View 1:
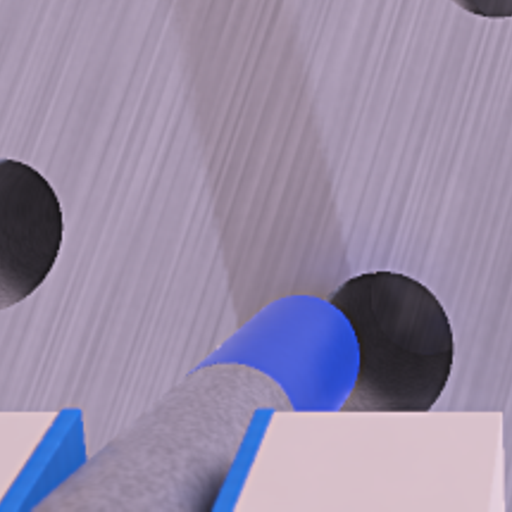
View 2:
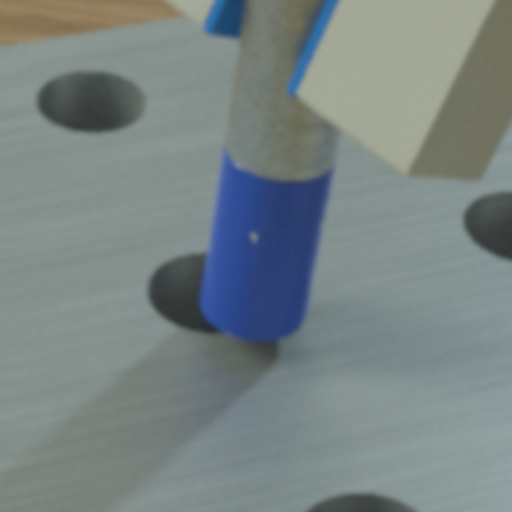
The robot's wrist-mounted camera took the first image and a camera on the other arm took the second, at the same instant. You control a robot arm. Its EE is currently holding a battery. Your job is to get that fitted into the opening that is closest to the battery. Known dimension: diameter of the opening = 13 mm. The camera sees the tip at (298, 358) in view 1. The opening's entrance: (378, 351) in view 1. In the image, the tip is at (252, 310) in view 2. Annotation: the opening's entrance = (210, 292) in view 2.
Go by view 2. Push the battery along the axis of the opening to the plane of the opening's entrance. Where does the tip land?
(251, 326)

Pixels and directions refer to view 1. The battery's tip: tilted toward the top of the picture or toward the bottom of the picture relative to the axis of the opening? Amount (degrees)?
up, 4 degrees

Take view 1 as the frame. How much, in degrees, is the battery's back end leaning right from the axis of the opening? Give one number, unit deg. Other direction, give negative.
0

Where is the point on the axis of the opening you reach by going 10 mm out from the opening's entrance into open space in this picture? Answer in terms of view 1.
(353, 381)

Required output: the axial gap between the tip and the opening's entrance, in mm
2.1 mm

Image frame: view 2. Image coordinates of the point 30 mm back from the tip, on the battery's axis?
(298, 45)

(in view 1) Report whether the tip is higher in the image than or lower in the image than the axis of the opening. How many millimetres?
lower, 0.2 mm

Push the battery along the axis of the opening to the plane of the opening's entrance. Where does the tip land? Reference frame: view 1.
(305, 353)
